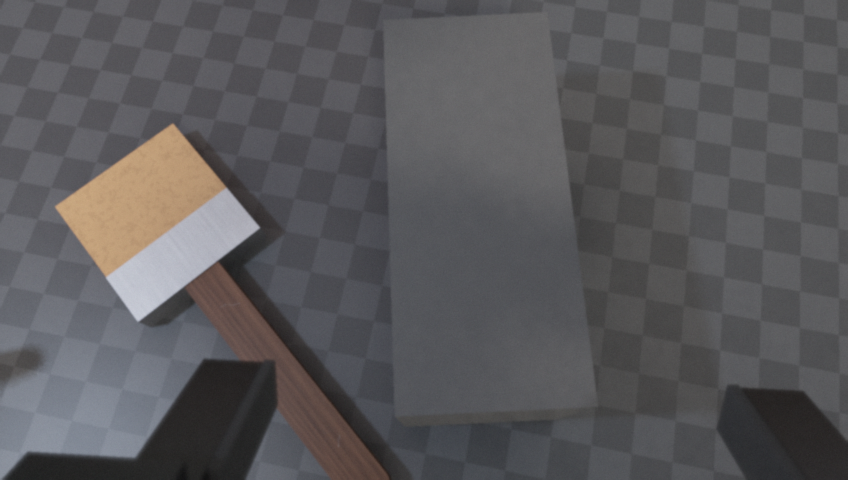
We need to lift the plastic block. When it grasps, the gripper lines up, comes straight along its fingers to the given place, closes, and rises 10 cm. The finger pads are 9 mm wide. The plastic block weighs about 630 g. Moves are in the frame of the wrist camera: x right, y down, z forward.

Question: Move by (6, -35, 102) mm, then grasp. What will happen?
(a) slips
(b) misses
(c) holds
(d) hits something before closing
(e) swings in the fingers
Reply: b
